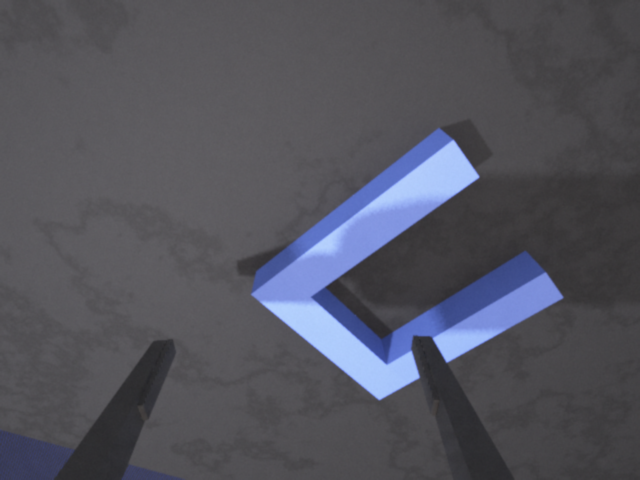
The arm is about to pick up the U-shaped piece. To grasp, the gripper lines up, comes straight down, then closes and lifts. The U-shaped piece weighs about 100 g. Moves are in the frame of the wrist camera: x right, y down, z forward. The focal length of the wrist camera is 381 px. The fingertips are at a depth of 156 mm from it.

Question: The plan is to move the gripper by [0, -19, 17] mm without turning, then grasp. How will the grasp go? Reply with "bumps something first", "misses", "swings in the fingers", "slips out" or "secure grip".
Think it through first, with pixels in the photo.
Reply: Open fingertips: [190, 293] and [403, 290]
Their height above the table: 28 mm
Way in: clear.
Between the pads: nothing. They close 8 mm short of it.
Answer: misses

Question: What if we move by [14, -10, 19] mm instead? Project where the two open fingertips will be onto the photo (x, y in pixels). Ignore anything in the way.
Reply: [221, 311] and [431, 308]

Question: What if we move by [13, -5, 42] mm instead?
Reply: [231, 312] and [417, 310]
